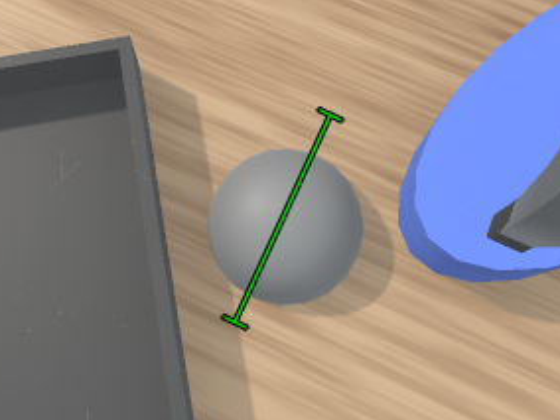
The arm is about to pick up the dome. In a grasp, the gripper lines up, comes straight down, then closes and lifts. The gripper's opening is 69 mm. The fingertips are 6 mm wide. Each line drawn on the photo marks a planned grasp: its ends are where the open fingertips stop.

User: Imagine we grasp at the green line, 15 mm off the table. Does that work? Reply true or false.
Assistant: false
